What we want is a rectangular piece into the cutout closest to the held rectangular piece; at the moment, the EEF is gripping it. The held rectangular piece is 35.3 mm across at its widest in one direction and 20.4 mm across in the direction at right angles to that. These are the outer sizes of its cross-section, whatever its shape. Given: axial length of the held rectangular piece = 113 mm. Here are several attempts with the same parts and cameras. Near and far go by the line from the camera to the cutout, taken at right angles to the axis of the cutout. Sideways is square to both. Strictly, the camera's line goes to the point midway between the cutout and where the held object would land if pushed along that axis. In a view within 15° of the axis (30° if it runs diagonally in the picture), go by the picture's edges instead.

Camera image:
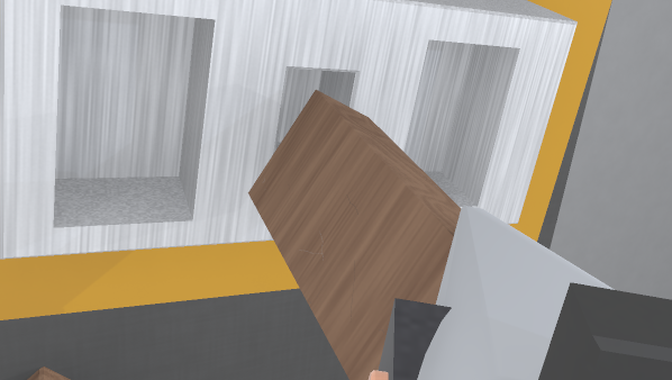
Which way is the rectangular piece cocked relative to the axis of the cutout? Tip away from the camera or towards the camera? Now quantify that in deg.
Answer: 3° towards
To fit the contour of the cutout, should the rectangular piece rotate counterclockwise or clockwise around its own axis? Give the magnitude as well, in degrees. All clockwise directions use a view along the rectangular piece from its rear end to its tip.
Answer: 25° counterclockwise
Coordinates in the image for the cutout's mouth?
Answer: (314, 127)
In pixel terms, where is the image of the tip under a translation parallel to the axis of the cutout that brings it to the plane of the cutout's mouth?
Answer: (298, 137)

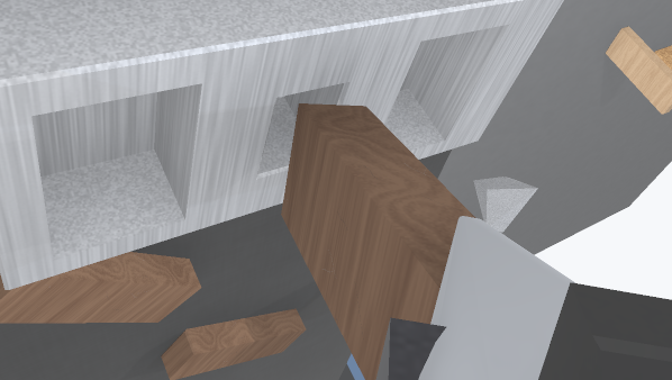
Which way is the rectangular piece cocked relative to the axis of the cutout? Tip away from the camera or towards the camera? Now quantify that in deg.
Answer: 30° away
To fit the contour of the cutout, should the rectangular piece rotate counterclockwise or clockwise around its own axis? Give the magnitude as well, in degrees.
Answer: 8° counterclockwise
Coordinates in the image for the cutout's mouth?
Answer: (301, 132)
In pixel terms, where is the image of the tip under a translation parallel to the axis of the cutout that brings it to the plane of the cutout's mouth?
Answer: (307, 132)

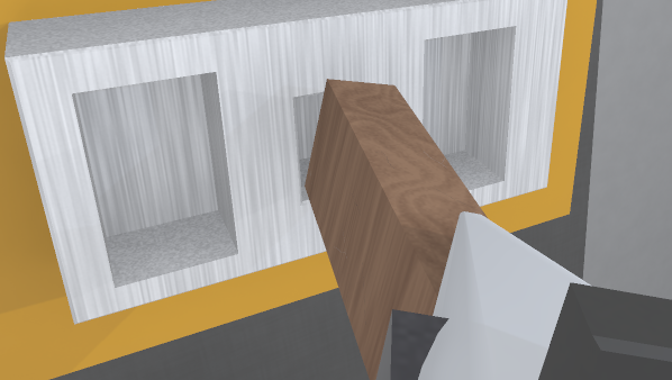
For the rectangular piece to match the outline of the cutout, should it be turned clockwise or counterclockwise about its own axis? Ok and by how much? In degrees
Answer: 12° counterclockwise
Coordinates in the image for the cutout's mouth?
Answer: (332, 146)
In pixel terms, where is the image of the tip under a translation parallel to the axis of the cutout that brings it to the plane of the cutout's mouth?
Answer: (331, 117)
